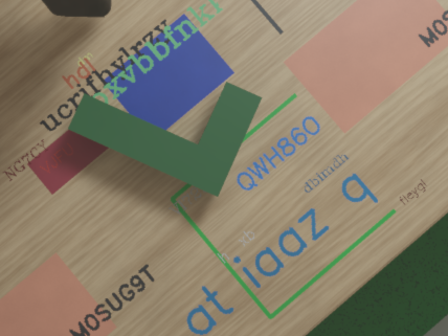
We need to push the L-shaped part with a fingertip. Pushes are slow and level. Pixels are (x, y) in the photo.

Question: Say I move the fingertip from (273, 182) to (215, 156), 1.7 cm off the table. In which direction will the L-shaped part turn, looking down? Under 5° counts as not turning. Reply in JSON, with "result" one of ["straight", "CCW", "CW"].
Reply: {"result": "straight"}
